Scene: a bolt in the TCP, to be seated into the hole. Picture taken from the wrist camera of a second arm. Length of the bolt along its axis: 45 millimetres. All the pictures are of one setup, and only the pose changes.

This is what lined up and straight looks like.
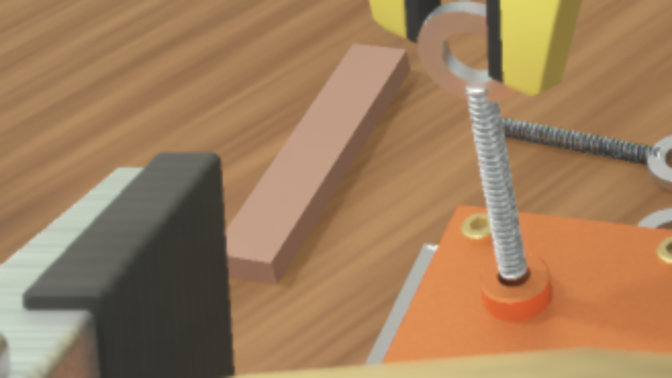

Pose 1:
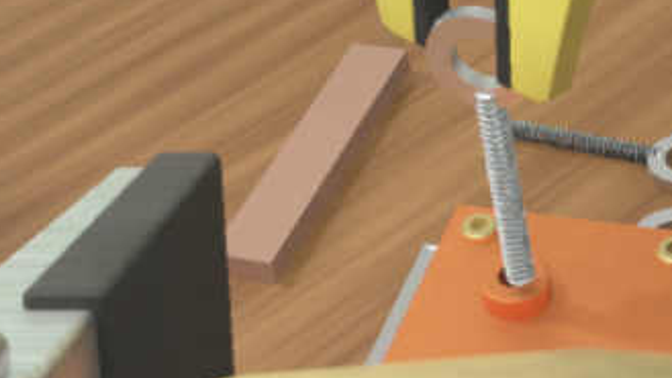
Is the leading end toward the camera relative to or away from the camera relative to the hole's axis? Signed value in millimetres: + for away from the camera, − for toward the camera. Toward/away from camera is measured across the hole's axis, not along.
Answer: -2.0

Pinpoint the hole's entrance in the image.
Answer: (514, 275)

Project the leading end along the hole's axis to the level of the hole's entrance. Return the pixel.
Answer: (522, 283)

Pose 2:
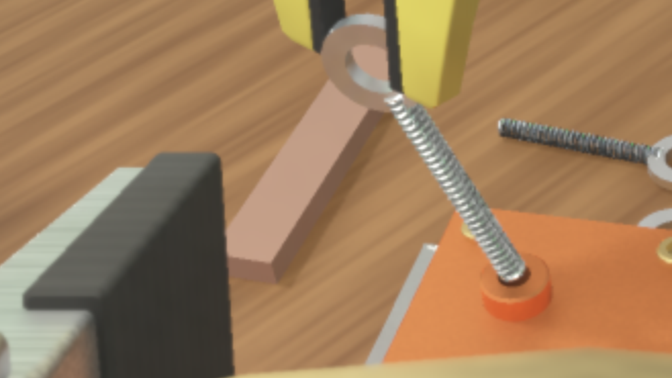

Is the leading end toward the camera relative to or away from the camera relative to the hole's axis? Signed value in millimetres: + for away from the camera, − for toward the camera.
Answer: -0.2

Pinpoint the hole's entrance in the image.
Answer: (514, 275)

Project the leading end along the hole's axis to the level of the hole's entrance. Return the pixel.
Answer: (514, 275)
